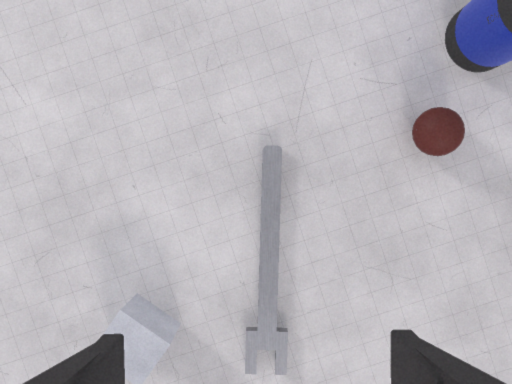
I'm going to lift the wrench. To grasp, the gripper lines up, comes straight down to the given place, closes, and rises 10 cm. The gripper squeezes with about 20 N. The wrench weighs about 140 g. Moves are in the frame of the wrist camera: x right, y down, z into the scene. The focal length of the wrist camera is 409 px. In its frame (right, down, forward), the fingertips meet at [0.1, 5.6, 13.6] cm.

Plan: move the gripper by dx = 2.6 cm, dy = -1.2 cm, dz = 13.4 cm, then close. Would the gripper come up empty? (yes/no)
yes

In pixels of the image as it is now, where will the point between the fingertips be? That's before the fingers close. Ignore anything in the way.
[296, 259]

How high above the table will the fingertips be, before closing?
1.7 cm

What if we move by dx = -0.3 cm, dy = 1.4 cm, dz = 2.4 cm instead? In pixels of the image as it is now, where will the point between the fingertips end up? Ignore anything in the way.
[248, 370]
